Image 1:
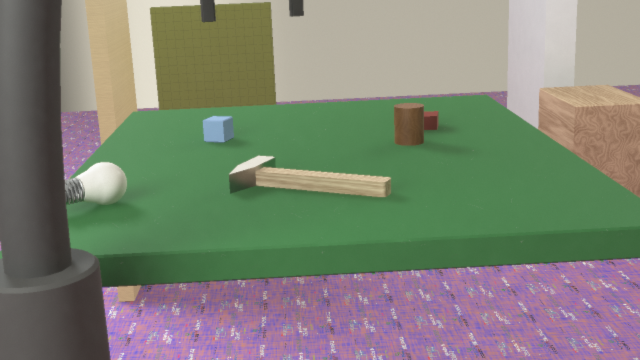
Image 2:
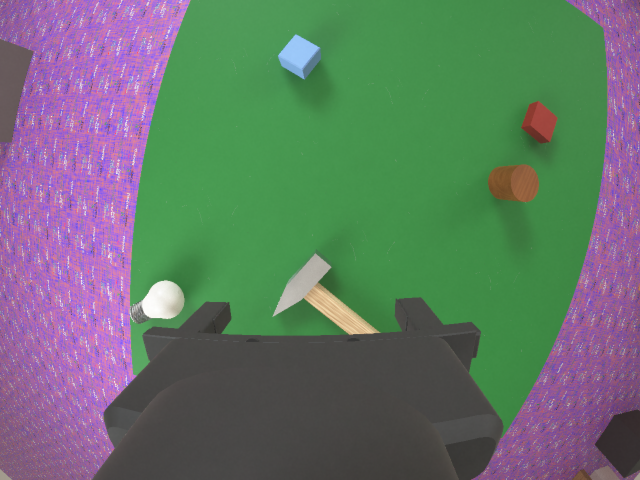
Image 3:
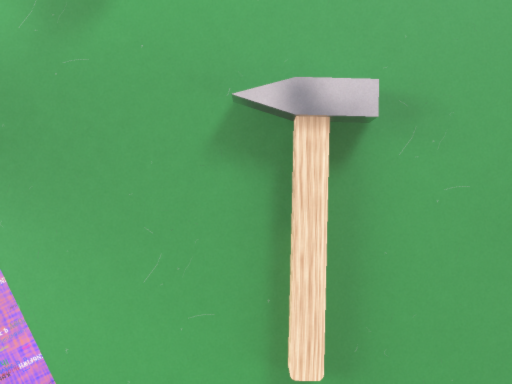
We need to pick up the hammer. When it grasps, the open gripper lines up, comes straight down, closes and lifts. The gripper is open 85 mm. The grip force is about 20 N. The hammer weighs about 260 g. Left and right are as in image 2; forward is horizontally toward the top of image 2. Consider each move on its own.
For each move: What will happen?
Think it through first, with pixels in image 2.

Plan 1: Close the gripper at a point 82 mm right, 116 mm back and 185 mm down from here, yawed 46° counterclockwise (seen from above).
Open fingertips: [362, 360] and [412, 313]
Their height above the table: -10 mm
Way in: a finger hits the table at [417, 319].
Answer: A finger hits the table on the way in.

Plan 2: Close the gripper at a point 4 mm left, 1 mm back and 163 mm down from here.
Open fingertips: [274, 250] and [357, 247]
Their height above the table: 12 mm
Way in: clear.
The fingers overlap it by 10 mm from their tips.
They meet a corner or a slope.
That's too steep for friction to hold.
Answer: It slips out as the fingers close.
